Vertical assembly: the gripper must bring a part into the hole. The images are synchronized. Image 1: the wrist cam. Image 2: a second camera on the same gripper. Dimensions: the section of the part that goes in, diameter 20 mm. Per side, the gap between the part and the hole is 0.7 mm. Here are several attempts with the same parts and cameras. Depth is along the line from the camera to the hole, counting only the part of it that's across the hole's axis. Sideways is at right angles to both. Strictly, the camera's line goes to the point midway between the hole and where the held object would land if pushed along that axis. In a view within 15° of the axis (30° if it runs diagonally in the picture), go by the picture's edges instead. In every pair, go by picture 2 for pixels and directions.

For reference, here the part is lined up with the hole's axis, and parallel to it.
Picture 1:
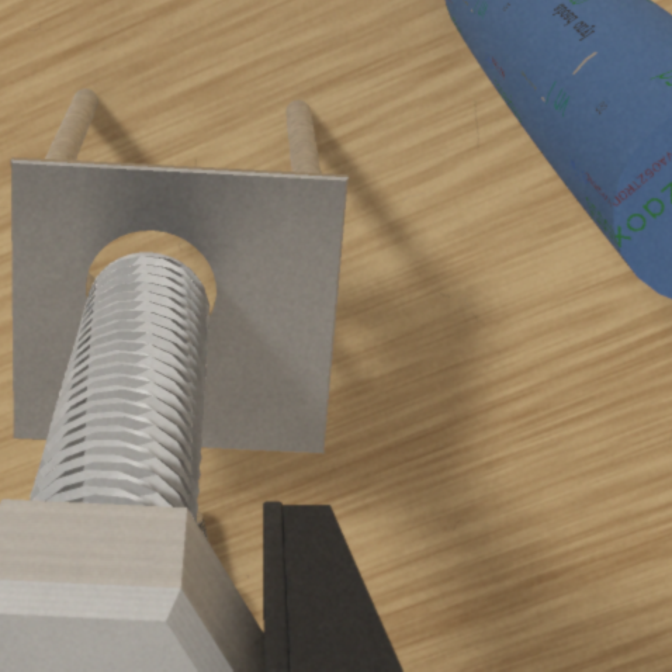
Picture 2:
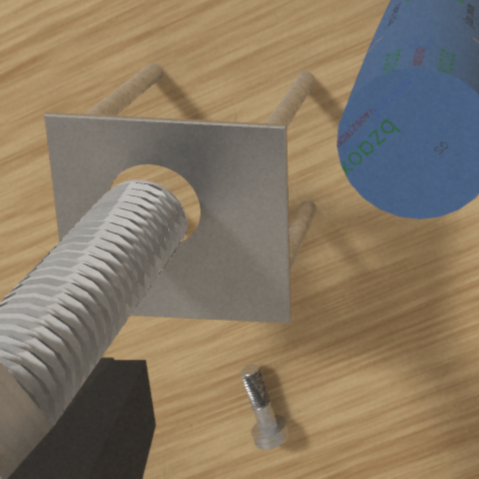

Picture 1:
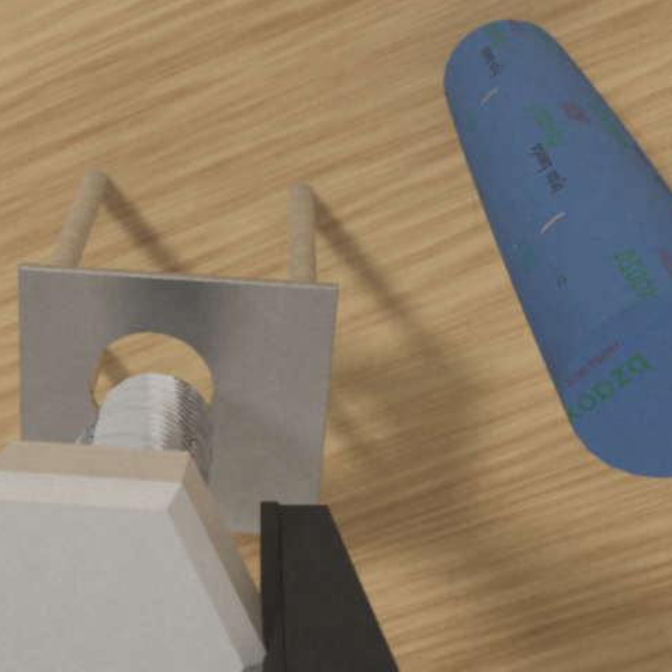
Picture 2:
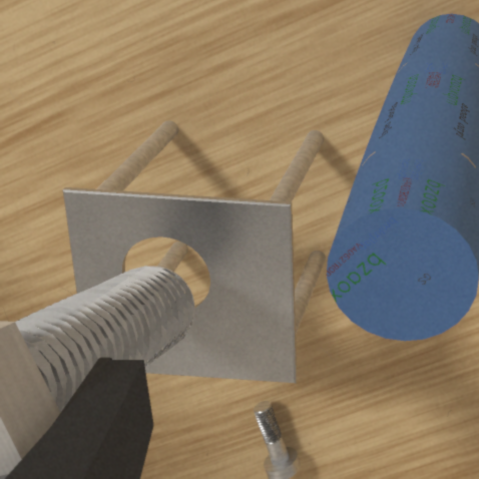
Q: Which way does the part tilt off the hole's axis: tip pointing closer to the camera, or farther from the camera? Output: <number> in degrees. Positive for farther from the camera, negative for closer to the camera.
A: 18
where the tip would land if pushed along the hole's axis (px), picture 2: (174, 276)

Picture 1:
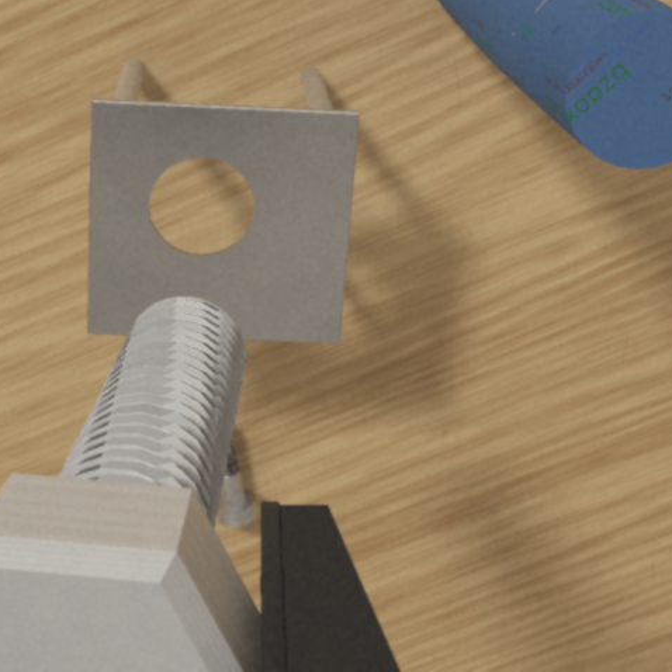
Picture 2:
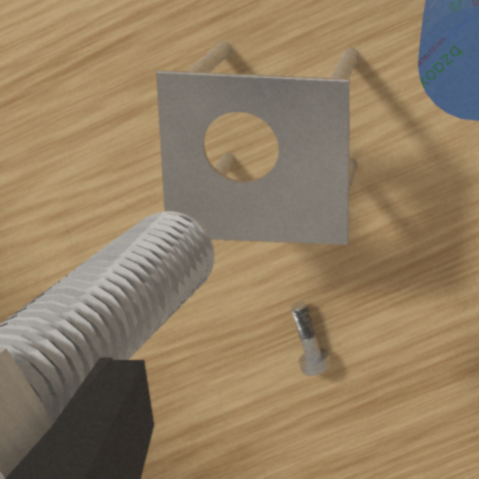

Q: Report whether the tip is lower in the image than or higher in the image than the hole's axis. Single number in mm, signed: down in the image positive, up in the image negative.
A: 4.7

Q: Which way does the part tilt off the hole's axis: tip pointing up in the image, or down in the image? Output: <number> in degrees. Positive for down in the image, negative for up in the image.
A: 5
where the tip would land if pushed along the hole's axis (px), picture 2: (235, 163)

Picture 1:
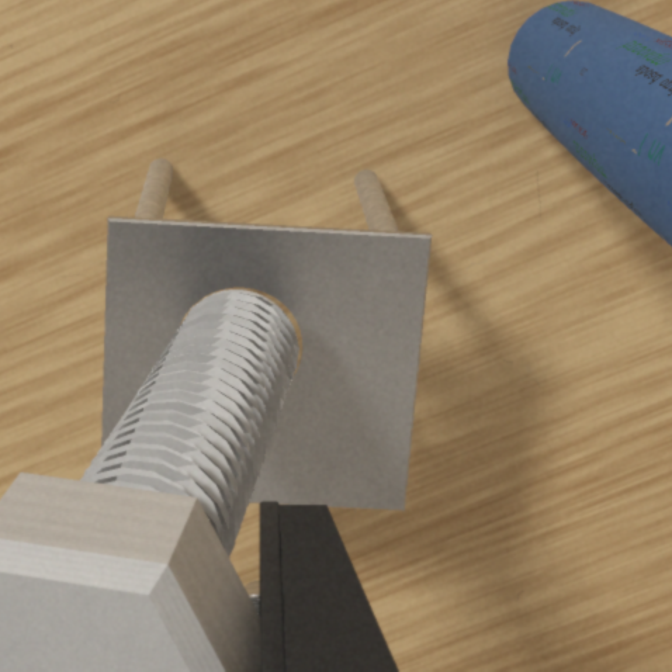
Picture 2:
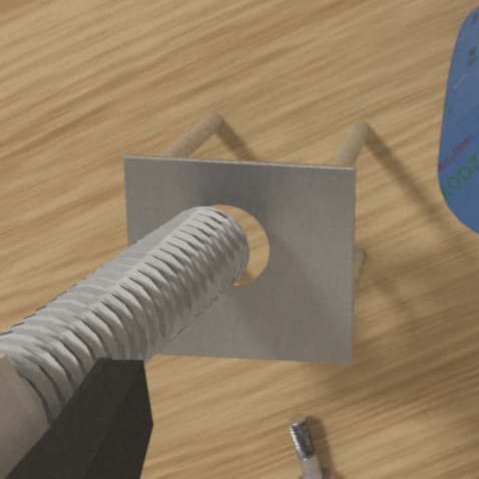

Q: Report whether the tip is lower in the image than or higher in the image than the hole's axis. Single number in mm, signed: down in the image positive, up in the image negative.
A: -4.5

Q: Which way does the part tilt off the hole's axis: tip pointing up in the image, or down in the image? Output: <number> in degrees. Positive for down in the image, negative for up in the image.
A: 1
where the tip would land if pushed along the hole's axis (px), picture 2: (223, 229)
